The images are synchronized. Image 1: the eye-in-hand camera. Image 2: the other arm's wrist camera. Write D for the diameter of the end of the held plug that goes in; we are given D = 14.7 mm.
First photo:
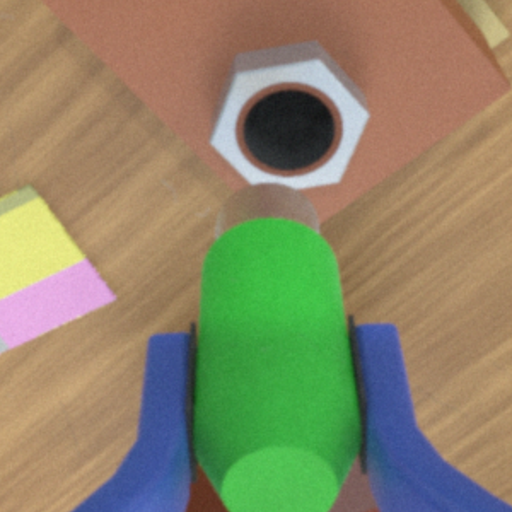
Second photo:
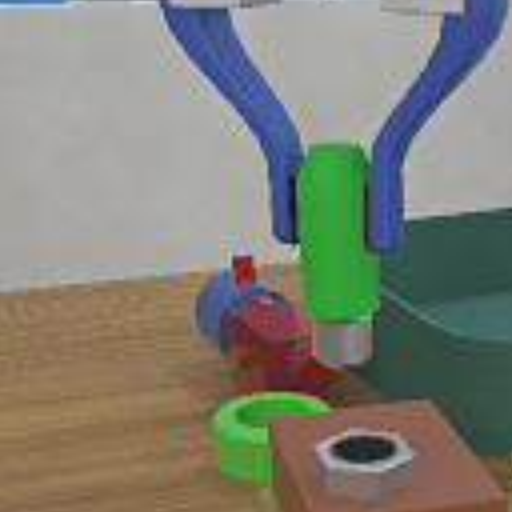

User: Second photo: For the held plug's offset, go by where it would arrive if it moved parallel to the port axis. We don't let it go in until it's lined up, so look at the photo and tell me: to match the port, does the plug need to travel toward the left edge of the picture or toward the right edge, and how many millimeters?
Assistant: Toward the right edge, 4.4 mm
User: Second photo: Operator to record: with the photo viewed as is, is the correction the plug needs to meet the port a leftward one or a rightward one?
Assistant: Rightward
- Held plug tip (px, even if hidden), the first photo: (267, 217)
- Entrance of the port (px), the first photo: (289, 130)
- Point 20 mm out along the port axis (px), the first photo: (294, 195)
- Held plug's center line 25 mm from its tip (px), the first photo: (272, 328)
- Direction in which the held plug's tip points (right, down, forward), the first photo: [-0.03, -0.44, 0.90]
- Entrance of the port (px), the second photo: (363, 449)
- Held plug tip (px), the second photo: (343, 362)
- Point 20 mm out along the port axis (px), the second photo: (361, 375)
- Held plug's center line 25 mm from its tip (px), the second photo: (339, 261)
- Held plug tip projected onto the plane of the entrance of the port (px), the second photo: (346, 448)
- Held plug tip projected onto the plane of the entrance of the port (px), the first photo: (263, 139)
